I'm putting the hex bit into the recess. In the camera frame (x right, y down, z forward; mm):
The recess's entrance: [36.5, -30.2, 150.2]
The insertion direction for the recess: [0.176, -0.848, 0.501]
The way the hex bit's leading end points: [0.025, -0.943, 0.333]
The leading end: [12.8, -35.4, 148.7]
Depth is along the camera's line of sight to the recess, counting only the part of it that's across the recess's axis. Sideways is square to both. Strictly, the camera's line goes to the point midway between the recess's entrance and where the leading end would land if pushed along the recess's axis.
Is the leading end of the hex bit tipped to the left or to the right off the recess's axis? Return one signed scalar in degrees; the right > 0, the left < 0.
-8

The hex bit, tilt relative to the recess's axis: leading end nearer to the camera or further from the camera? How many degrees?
nearer, 12 degrees

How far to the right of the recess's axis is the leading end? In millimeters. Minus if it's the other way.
-23.7

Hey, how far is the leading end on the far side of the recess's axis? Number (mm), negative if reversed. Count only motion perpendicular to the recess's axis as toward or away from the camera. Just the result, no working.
-5.2
